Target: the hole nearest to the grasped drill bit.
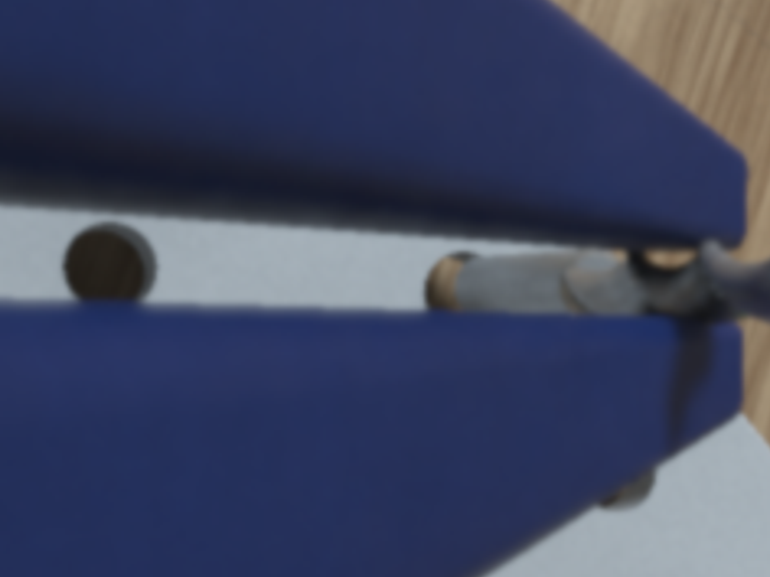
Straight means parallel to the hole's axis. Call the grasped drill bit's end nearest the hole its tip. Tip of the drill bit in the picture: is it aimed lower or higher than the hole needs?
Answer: higher

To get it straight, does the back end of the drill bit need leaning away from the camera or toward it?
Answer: Away from the camera

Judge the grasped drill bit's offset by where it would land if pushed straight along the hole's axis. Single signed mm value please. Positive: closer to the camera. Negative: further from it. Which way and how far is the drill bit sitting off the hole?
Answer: -1

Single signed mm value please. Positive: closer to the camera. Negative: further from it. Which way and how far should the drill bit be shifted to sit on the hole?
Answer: 1
